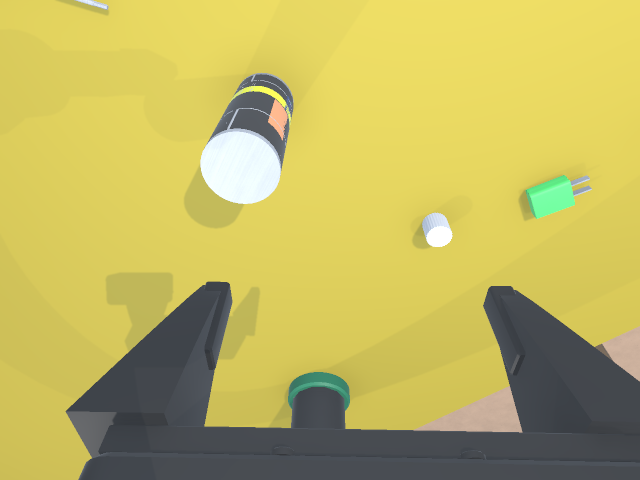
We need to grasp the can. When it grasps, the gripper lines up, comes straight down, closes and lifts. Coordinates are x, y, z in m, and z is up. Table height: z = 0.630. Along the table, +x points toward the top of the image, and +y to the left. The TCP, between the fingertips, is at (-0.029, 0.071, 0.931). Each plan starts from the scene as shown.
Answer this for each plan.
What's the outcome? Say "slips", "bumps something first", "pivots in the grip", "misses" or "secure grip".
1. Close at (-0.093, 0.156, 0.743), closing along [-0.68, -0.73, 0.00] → slips
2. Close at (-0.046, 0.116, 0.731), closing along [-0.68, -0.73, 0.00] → slips
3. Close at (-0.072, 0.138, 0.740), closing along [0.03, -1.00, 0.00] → secure grip
